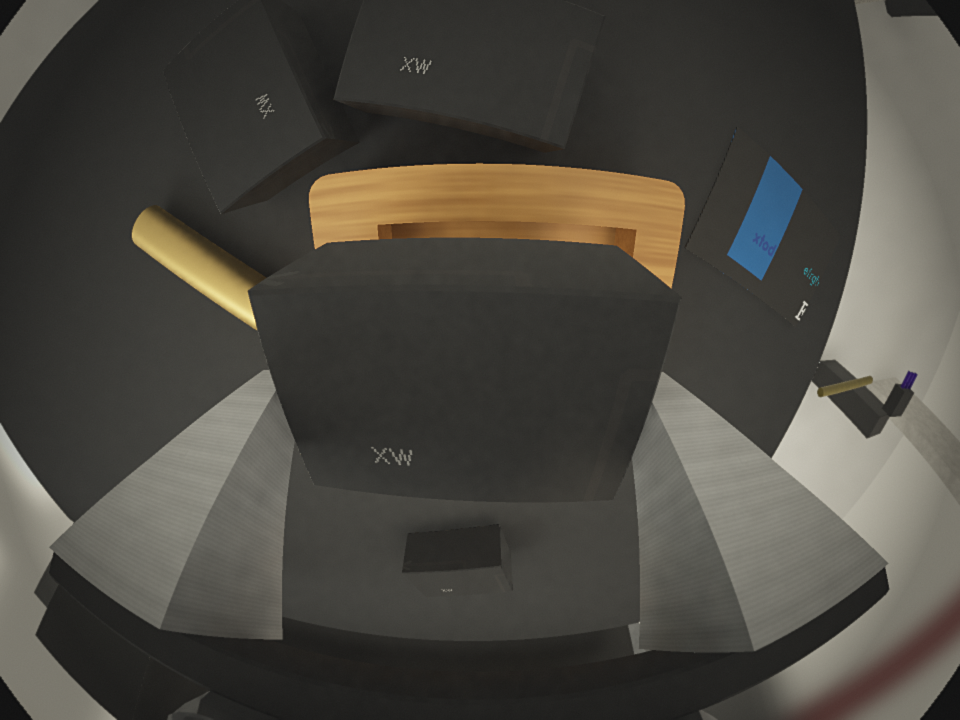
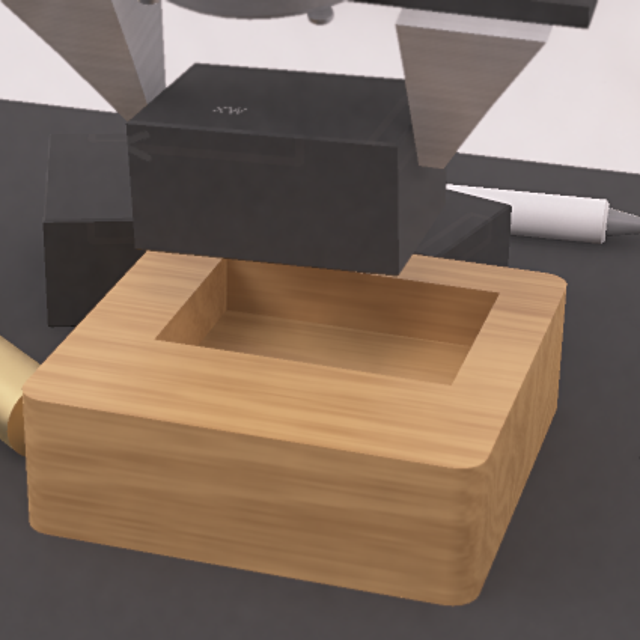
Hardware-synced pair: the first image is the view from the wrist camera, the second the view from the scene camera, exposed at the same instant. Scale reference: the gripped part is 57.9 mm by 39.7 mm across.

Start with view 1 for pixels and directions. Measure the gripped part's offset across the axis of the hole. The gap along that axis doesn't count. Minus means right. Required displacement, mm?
-9.6 mm
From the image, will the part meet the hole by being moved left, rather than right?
No
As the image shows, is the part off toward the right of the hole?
No
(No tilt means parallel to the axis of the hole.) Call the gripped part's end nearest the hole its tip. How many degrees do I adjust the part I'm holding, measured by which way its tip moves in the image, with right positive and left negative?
-3°
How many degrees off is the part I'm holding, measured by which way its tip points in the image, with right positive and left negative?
3°
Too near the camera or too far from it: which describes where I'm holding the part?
Too near the camera.
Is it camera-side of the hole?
Yes.
